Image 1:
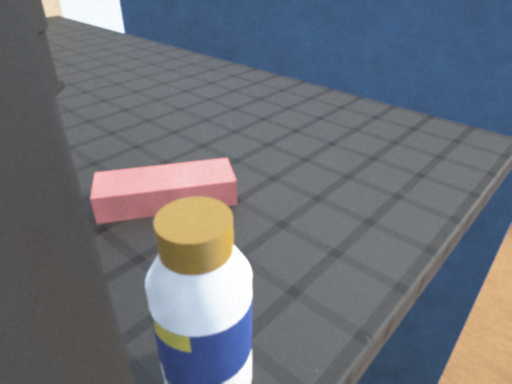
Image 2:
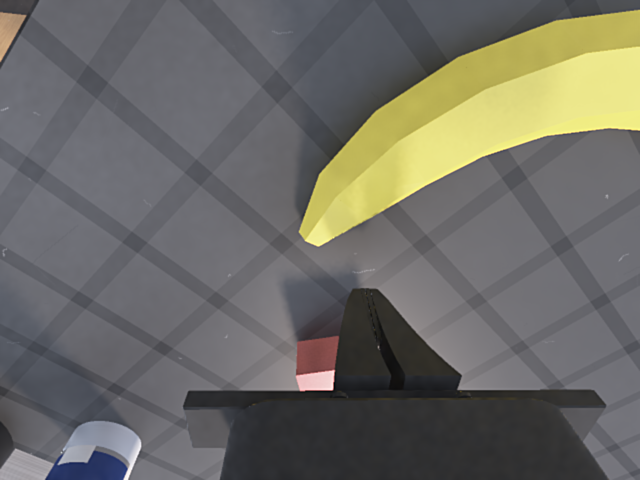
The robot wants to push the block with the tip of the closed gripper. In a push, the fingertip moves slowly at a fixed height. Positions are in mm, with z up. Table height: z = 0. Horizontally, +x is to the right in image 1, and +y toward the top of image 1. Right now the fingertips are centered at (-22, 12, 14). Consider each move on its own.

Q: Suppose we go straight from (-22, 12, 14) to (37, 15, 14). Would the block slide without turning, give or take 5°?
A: Yes

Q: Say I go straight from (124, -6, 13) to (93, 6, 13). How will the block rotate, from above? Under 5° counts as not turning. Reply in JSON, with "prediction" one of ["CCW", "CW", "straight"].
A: {"prediction": "CCW"}

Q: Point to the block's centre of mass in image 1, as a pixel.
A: (166, 188)

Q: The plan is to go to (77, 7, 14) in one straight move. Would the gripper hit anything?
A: Yes.

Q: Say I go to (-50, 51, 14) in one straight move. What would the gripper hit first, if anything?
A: Nothing

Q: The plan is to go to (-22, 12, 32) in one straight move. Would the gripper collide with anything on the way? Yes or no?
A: No

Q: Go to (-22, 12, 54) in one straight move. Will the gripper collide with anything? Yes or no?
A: No

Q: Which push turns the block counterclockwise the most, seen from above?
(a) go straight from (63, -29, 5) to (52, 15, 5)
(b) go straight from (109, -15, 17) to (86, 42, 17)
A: (b)

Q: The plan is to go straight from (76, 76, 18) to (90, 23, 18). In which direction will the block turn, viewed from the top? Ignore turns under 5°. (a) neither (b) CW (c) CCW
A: b

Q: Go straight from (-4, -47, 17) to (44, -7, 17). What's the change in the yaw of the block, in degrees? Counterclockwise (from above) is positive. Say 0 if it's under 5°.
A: -10

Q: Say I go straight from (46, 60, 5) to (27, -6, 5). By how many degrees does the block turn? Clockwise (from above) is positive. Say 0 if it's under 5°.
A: -31

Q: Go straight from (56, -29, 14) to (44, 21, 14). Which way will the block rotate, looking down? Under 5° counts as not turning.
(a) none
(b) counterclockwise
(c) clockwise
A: c

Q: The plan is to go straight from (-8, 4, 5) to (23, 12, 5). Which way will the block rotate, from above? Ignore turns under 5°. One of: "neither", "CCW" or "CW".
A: neither

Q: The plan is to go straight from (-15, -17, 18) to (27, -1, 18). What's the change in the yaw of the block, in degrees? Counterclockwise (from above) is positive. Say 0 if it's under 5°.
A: 0

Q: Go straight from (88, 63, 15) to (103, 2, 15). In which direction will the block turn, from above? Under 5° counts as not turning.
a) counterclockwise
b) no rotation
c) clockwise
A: c
